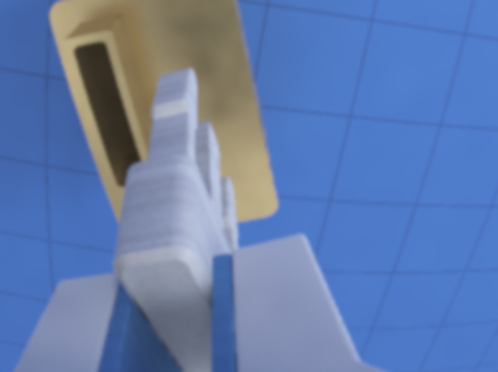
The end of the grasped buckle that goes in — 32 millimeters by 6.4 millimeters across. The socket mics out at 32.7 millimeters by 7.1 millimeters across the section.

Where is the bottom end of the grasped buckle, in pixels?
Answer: (197, 135)

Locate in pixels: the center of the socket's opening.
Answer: (111, 118)

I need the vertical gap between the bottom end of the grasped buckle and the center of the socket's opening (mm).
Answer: 6.7

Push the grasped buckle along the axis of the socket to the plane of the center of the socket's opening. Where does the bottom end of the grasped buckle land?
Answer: (198, 121)

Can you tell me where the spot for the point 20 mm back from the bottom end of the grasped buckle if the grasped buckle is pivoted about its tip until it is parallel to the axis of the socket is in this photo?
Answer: (193, 191)

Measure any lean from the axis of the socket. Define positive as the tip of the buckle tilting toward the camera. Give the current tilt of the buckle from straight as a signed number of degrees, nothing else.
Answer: 6.7

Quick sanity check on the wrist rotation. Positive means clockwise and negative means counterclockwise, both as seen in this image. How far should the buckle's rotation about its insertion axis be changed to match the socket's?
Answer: 2.7°

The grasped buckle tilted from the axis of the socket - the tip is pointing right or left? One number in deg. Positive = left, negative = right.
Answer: 3.7

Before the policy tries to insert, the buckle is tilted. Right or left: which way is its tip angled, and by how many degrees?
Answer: Left, 3.7 degrees

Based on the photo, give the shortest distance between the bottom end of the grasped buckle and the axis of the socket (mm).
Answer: 18.2

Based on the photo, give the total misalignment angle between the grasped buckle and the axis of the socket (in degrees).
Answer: 7.6
